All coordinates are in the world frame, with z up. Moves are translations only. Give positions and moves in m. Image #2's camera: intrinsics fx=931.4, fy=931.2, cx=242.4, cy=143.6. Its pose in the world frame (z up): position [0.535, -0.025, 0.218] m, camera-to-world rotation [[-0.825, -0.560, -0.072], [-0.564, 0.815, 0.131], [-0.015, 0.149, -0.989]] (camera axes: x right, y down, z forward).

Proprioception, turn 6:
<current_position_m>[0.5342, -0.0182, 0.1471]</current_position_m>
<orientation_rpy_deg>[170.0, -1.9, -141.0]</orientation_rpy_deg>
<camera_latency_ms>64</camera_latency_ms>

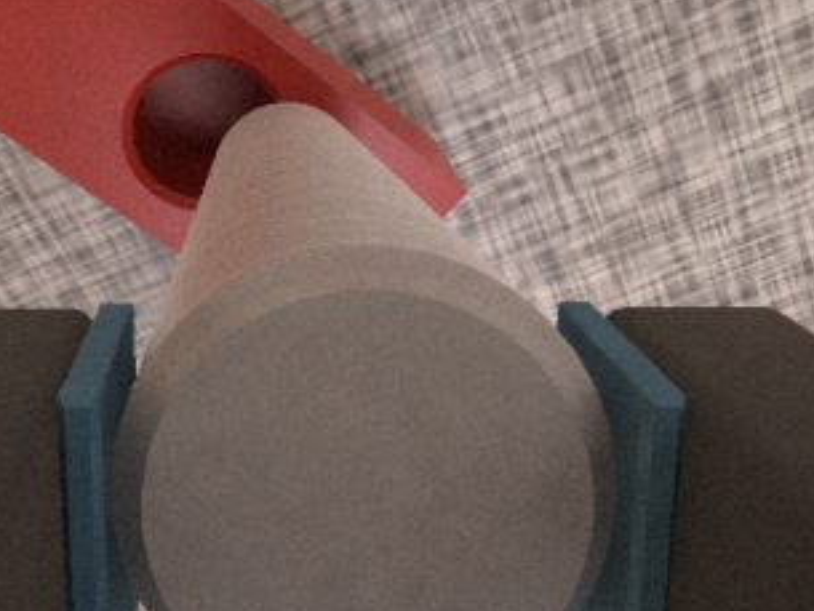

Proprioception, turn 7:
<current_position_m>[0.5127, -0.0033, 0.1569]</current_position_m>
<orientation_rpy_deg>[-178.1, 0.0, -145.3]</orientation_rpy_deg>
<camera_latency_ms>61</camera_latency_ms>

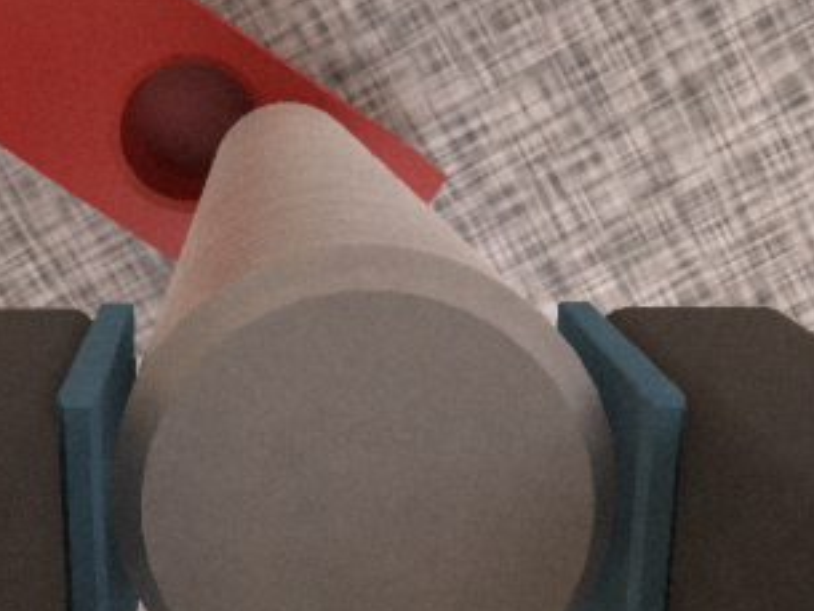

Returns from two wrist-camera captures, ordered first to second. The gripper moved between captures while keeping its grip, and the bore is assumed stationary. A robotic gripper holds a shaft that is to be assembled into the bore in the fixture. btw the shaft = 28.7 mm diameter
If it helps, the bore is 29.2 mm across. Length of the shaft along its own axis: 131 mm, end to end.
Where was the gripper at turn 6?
[0.5342, -0.0182, 0.1471]
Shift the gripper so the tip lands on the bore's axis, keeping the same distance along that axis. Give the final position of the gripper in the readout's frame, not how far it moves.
[0.5328, 0.0025, 0.1569]
